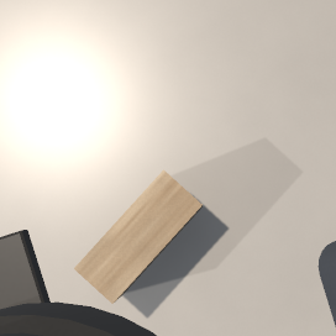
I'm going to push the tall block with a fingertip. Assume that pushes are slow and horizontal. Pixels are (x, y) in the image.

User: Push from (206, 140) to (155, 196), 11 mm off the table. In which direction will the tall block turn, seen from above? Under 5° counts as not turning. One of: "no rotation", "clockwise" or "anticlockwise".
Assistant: anticlockwise
